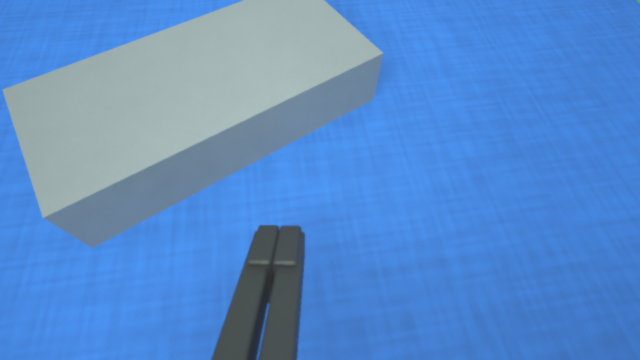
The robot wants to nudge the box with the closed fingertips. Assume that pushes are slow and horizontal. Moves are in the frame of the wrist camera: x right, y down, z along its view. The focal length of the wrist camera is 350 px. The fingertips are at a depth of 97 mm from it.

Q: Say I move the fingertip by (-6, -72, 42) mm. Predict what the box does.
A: It slides, and turns counterclockwise by about 35° (seen from above).
